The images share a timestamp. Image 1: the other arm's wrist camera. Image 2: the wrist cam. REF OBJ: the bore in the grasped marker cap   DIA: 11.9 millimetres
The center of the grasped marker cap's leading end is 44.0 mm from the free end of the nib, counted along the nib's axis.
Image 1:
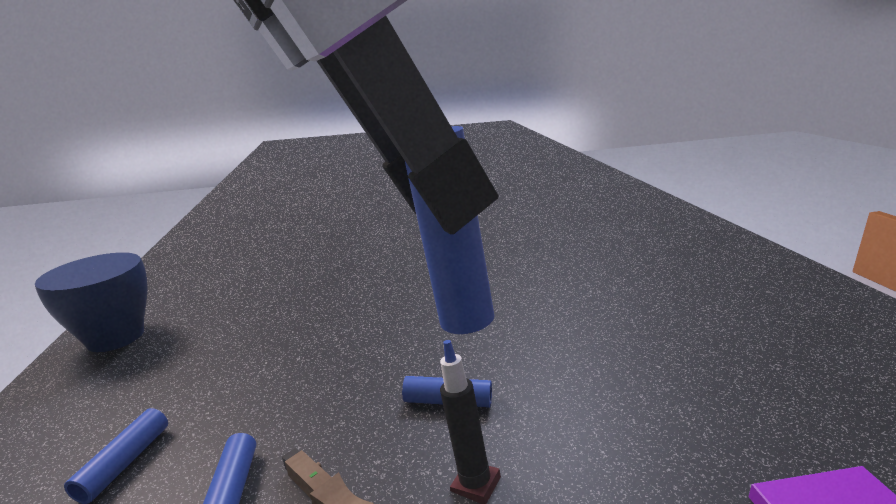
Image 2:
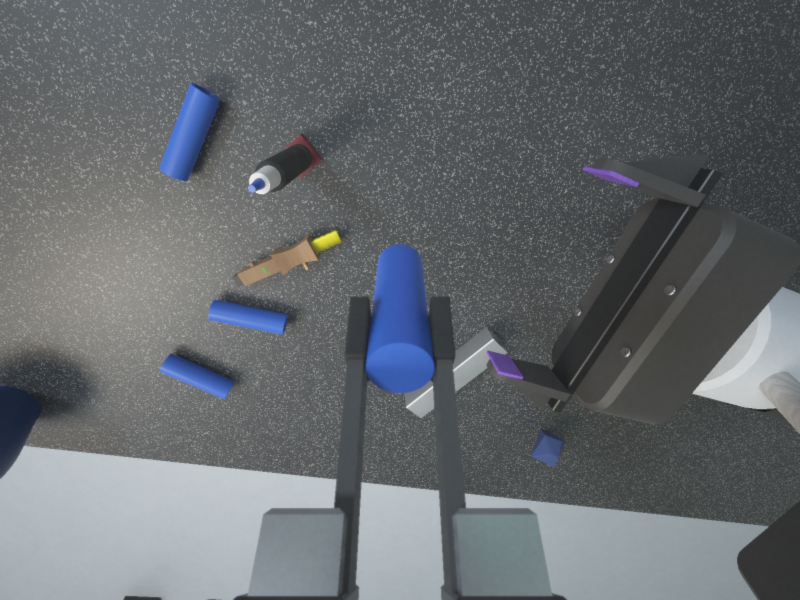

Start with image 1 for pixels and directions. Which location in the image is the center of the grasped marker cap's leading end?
(467, 319)

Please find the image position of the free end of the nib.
(447, 341)

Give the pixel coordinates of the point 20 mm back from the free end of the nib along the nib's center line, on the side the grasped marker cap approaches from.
(438, 301)

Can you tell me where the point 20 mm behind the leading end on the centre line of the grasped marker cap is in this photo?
(455, 256)

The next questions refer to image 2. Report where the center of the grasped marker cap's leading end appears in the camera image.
(399, 264)

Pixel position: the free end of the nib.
(251, 188)

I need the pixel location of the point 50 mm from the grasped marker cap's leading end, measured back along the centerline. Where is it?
(399, 358)

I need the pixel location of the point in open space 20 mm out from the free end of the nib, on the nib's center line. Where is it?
(232, 201)

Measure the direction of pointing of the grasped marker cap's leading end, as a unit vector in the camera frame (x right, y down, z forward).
[0.00, -0.54, 0.84]

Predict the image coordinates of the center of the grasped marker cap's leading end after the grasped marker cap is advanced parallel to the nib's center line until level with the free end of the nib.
(403, 222)

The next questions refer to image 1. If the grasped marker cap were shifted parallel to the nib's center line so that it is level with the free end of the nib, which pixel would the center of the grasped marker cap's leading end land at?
(490, 442)

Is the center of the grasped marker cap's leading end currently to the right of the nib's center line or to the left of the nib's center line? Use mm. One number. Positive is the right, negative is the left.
8.4

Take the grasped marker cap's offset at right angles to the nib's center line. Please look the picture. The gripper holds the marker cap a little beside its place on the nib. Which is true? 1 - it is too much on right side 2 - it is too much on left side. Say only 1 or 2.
1

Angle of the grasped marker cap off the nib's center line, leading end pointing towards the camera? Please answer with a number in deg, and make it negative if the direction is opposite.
-2

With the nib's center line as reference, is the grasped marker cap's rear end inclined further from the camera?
No

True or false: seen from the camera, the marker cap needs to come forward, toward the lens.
False

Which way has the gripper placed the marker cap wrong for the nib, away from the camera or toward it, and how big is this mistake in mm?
Toward the camera, 69.4 mm.

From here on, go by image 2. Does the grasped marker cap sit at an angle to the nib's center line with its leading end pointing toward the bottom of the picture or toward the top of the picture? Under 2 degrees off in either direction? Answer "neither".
neither
